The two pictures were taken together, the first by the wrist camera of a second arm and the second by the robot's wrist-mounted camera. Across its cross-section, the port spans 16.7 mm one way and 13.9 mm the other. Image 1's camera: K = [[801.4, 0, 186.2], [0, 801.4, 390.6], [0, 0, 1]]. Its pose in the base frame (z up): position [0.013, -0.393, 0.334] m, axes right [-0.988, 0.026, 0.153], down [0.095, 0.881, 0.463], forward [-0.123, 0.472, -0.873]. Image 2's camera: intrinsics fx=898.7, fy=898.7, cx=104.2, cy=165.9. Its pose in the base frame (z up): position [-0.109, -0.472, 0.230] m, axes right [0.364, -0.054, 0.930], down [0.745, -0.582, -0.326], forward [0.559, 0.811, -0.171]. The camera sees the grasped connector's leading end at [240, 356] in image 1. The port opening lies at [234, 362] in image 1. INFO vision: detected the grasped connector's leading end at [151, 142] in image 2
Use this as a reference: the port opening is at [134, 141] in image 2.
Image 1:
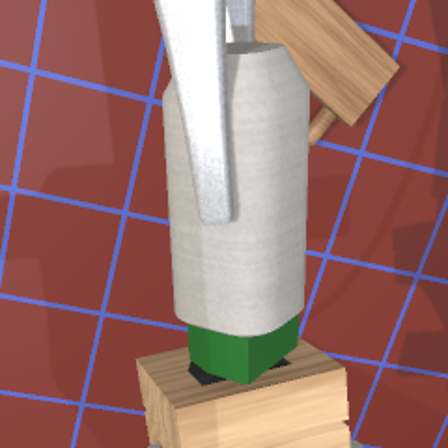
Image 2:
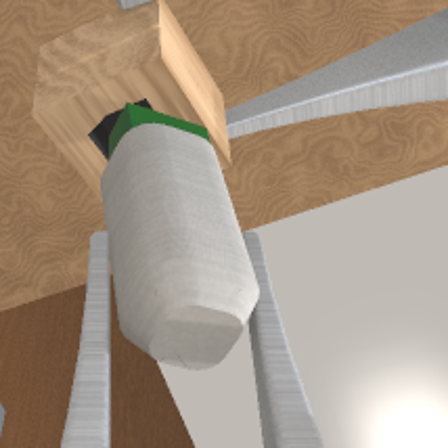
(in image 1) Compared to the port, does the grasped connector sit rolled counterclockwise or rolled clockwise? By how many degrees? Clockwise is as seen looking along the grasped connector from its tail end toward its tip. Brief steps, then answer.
Across its tip, its midline runs from [208, 347] to [274, 365]
Matched to the port, that would run from [226, 340] to [254, 373]
So it's rolled about 36° counterclockwise
=> 36° counterclockwise
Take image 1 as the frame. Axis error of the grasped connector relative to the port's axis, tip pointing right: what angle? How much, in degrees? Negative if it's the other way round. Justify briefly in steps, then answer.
Tip at [240, 356]
30 mm back along its center line: [237, 185]
If it were straight, that would be at [220, 181]
The difference has a component of 16.7 px right
At about 6.37 px/mm, that's 16.7 / 6.37 = 2.6 mm
Its tail end leans asin(2.6 / 30) = 5° that way, so its tip points left
=> -5
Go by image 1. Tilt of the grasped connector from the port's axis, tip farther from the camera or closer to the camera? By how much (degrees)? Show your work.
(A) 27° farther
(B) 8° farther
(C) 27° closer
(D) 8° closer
If it were straight, the grasped connector would be seen about 70° from end-on
It's seen about 62° from end-on
Its tail end leans 70 - 62 = 8° closer to the camera, so its tip points farther from the camera
=> B
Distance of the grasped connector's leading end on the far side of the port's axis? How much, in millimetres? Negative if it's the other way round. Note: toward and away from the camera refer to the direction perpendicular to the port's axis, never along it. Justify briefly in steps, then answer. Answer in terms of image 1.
Image 1: tip at [240, 356], port at [234, 362]
Image 2: tip at [151, 142], port at [134, 141]
Let g be the gap along the axis, d the offset away from image 1's camera, and s the offset to the right in image 1
s ≈ 1.2 mm
In image 1 it looks 1.0 mm out along the axis: 0.93 g + 0.36 d = 1.0
In image 2 it looks 3.2 mm across the axis (right is positive): -0.98 d - 0.18 s = 3.2
Solving: g = 2.4 mm, d = -3.5 mm
=> -3.5
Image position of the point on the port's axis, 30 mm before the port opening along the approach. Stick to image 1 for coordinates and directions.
[214, 194]
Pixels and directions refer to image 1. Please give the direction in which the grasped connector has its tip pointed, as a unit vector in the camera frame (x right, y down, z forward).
[0.05, 0.87, 0.50]
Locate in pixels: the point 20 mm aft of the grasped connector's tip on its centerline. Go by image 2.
[166, 209]
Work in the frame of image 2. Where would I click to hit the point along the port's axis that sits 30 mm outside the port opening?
[135, 259]
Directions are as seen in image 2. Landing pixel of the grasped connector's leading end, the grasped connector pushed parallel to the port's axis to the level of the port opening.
[150, 134]
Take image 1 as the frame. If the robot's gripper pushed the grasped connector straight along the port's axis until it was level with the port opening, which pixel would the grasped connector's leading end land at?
[241, 369]
